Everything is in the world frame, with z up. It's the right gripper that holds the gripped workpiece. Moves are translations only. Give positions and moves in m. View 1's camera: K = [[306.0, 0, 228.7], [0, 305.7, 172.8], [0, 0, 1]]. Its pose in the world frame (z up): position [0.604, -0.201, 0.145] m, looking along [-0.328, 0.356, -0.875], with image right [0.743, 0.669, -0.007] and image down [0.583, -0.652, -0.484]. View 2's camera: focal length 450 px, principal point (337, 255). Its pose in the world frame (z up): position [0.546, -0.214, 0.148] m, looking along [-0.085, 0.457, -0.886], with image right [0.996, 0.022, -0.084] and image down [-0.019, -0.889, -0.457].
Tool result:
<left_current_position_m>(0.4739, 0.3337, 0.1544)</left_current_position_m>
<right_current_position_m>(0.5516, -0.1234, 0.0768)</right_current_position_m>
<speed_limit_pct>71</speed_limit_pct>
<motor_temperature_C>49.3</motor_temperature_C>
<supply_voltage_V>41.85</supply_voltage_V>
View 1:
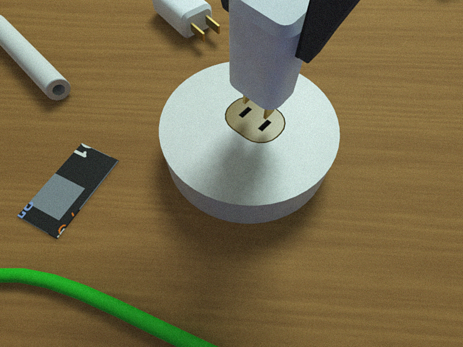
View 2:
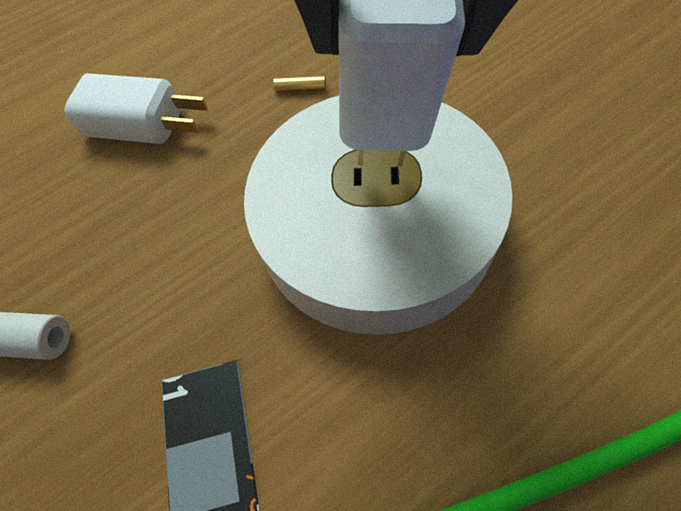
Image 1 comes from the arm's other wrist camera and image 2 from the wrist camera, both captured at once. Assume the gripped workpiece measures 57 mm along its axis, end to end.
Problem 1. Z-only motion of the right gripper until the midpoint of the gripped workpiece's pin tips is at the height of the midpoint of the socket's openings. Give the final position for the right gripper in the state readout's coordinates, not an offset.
(0.5516, -0.1234, 0.0672)
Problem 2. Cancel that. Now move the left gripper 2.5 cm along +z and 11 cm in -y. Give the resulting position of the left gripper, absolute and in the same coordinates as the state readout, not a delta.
(0.4739, 0.2237, 0.1794)
